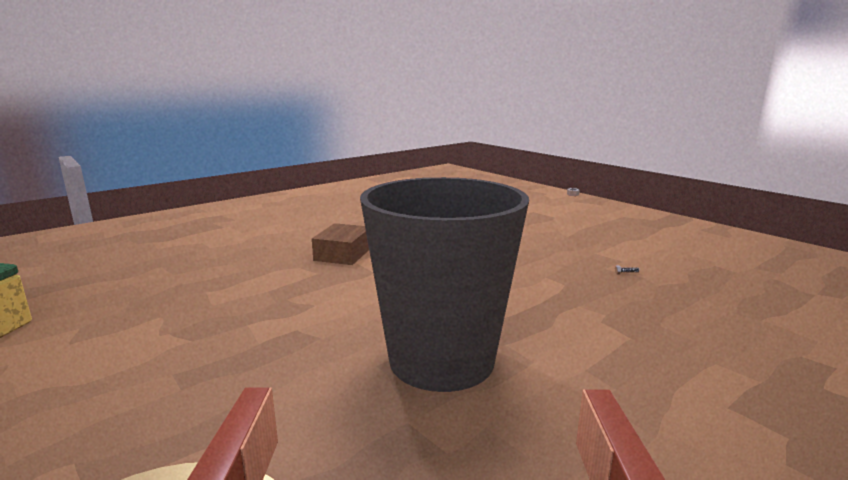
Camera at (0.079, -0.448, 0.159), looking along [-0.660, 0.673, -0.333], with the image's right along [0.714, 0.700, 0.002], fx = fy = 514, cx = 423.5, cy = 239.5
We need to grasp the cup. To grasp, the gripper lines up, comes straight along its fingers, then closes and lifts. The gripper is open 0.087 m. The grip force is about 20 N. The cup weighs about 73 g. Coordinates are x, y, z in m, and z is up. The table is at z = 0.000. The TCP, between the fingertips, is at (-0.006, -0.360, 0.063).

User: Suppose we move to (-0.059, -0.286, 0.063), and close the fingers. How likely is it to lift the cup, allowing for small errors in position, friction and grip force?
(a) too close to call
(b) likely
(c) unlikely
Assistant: c

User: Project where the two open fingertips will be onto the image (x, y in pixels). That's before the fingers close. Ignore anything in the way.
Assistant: (360, 284) and (552, 285)

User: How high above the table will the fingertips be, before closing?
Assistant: 0.063 m

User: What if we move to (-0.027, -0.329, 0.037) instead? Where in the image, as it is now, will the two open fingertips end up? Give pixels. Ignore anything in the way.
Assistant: (328, 405) and (562, 407)

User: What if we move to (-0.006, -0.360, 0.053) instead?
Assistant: (278, 442) and (575, 444)
